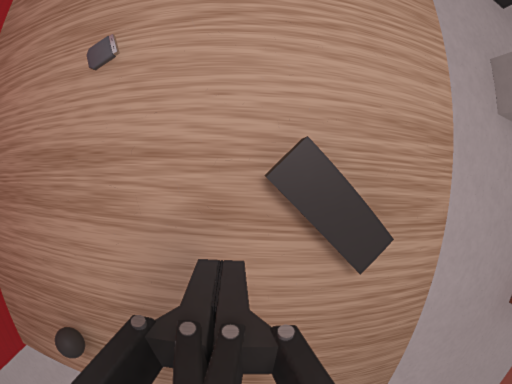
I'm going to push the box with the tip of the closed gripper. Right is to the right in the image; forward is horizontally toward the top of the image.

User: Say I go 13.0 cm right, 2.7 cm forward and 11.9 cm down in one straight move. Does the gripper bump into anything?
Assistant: No
